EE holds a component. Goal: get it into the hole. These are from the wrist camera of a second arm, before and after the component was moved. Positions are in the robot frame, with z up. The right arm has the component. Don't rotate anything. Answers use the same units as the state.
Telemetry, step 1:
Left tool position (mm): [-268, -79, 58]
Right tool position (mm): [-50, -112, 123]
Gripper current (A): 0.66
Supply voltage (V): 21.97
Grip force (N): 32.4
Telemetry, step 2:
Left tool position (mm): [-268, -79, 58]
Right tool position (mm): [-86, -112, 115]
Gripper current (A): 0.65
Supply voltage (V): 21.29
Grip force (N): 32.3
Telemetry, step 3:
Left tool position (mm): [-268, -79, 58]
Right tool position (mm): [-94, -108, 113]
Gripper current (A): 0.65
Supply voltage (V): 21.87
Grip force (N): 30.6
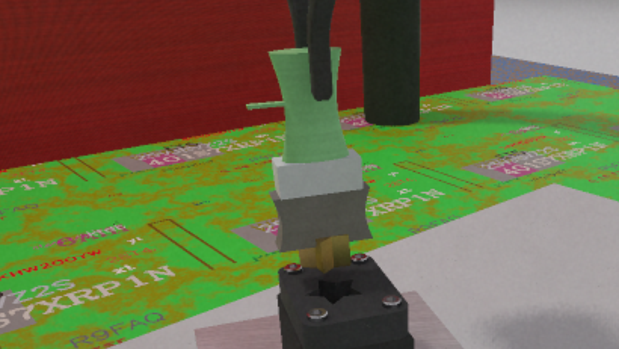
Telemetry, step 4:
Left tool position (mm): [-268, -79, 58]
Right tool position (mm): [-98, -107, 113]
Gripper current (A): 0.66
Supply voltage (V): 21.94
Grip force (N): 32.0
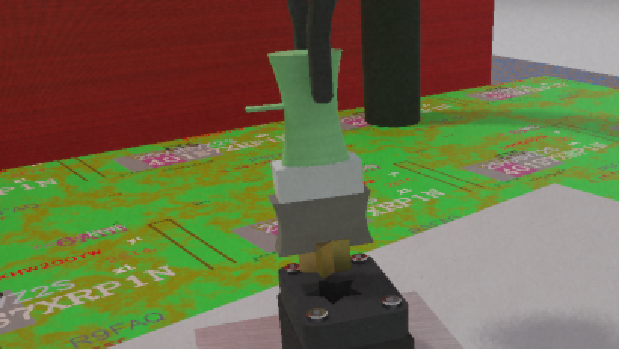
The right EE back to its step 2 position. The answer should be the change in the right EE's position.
[12, -5, 2]
